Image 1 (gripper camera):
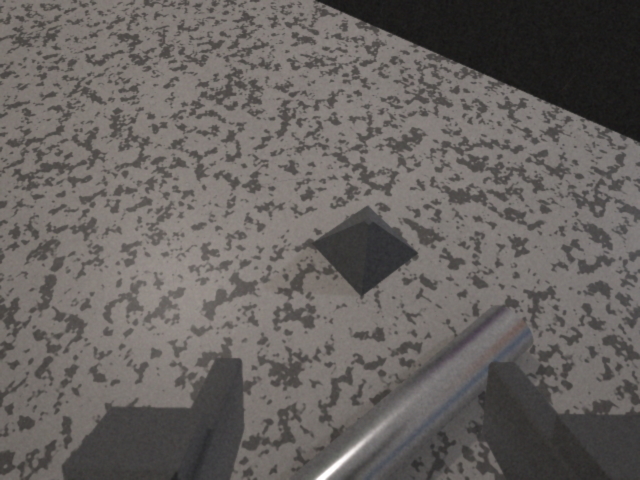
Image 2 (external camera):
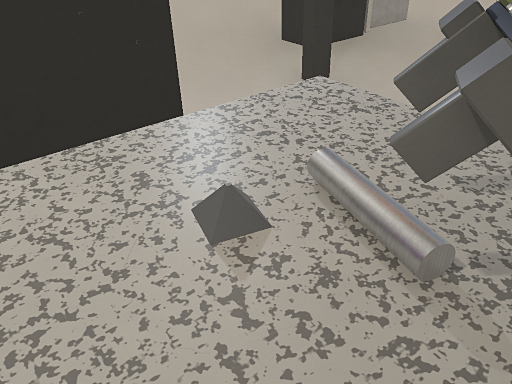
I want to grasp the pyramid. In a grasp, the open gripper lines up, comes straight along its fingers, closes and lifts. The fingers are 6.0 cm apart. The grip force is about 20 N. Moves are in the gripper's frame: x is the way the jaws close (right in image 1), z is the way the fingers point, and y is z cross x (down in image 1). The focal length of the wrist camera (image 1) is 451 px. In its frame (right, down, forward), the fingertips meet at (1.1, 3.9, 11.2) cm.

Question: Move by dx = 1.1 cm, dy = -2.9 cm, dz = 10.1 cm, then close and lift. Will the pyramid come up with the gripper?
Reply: No
